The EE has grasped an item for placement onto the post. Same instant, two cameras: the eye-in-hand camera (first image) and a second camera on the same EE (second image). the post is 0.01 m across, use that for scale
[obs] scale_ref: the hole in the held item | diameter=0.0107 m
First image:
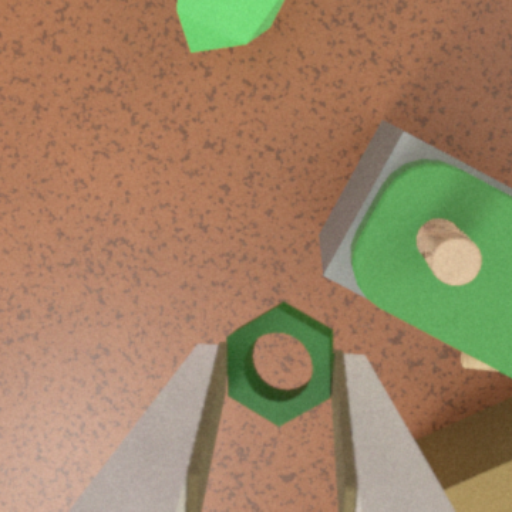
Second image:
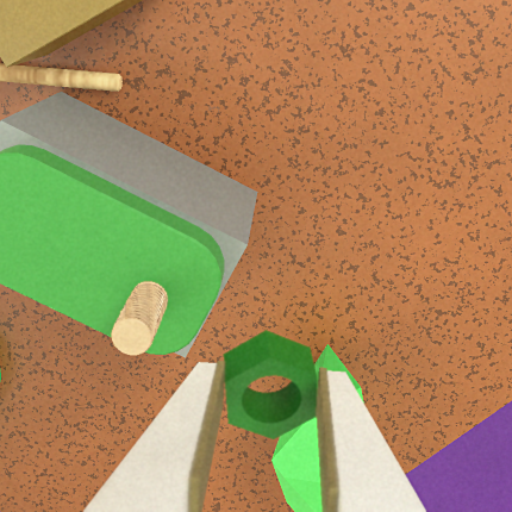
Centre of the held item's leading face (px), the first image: (285, 356)
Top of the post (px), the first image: (456, 261)
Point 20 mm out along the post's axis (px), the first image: (478, 287)
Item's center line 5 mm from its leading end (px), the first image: (280, 362)
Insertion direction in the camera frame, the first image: [0.06, -0.14, 0.99]
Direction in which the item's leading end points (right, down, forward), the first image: [0.18, 0.00, 0.98]
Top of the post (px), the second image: (131, 337)
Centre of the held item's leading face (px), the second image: (267, 369)
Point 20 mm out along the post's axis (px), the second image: (110, 382)
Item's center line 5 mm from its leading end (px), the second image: (270, 387)
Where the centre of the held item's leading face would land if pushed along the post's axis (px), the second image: (272, 302)
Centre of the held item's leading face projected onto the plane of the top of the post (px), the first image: (288, 306)
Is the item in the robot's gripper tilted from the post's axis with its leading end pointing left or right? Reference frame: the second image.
Left
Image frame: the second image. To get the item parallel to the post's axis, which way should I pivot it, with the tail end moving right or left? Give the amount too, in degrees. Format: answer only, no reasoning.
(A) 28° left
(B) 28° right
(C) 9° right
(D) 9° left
D
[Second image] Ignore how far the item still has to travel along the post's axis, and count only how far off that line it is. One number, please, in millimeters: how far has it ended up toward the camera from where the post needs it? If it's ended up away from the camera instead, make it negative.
+18.4 mm
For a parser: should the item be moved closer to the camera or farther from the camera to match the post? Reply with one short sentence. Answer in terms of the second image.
It should be moved farther from the camera.
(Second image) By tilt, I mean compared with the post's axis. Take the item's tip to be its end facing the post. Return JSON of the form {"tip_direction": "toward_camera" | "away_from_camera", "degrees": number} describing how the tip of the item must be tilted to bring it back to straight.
{"tip_direction": "away_from_camera", "degrees": 6}
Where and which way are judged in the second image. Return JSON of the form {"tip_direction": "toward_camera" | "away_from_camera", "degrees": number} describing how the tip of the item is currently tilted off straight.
{"tip_direction": "toward_camera", "degrees": 6}
